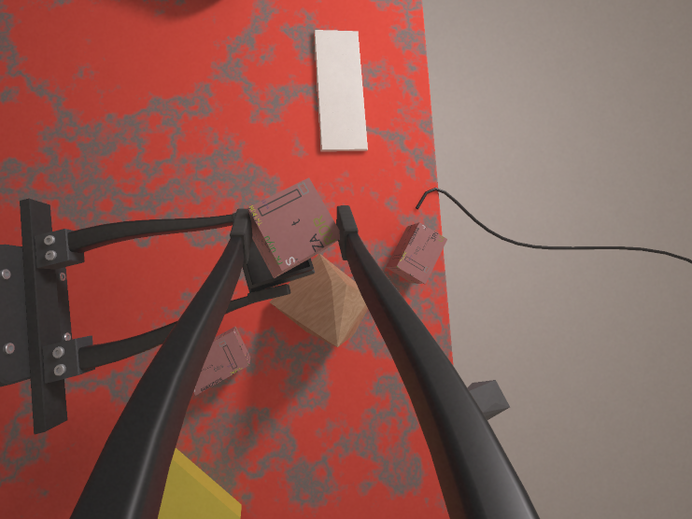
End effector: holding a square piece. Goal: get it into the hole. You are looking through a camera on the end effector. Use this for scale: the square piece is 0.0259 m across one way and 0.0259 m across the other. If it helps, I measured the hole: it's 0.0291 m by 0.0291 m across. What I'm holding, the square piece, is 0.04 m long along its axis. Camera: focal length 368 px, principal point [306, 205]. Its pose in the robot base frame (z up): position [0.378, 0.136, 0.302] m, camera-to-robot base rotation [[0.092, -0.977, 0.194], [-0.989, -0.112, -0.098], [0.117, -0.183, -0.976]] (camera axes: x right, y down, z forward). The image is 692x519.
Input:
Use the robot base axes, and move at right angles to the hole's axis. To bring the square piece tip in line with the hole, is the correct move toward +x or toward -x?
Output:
-x
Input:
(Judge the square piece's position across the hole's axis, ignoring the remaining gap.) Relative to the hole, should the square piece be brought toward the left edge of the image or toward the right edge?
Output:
It should be brought toward the left edge.
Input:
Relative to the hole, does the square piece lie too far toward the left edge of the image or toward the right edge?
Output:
It lies too far toward the right edge.
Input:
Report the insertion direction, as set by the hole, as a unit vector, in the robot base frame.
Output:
[-0.07, -0.04, -1.00]
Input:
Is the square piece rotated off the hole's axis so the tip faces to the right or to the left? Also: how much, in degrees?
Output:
4.2° left
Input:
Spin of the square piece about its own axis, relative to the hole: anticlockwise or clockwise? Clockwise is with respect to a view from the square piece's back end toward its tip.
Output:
anticlockwise
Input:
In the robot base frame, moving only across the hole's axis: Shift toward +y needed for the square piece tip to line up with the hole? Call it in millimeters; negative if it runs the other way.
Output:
+5.4
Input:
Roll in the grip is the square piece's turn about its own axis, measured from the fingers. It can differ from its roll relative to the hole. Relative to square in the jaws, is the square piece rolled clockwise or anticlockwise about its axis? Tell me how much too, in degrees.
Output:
27.3° anticlockwise
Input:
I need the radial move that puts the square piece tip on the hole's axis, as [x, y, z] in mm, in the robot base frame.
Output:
[-2.3, 5.4, -0.1]
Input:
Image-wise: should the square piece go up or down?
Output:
Down
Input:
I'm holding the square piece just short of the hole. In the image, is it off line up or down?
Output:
up
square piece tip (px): [284, 240]
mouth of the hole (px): [273, 246]
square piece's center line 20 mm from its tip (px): [289, 232]
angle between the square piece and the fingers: 40.3°
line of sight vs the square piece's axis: 11.1°
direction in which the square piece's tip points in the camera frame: [-0.16, 0.26, 0.95]
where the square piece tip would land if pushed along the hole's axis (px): [284, 243]
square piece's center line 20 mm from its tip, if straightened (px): [286, 232]
